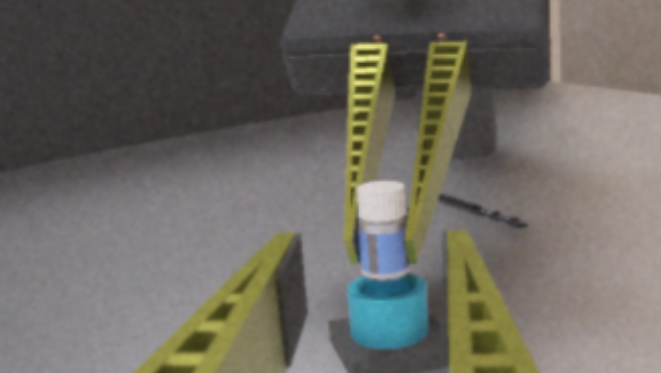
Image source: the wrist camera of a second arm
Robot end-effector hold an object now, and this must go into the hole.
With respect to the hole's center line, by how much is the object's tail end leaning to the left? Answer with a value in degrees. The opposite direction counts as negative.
0
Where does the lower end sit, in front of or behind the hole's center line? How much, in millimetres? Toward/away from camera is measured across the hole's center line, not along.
Hard to tell from this view: somewhere between 7 mm in front and 3 mm behind. I'd look again from closer, or from another side.
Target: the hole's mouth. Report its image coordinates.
(386, 285)
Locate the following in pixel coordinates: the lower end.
(386, 274)
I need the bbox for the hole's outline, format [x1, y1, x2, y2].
[359, 275, 414, 295]
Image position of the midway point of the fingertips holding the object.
(380, 252)
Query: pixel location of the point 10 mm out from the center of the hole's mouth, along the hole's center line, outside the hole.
(385, 263)
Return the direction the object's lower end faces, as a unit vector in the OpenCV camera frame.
[0.03, 0.94, 0.33]
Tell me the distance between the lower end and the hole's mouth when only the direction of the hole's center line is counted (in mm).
5 mm
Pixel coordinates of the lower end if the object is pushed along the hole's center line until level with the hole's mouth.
(386, 285)
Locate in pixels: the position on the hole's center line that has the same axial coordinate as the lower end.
(386, 274)
